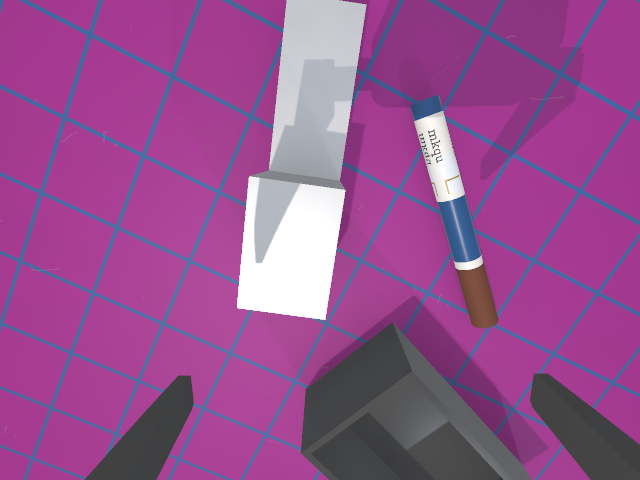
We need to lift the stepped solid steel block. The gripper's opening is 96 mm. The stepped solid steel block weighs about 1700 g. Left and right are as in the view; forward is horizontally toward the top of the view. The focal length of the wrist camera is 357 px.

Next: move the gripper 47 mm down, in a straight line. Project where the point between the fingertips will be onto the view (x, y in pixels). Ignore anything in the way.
(349, 315)

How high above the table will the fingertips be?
82 mm

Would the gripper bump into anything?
No.
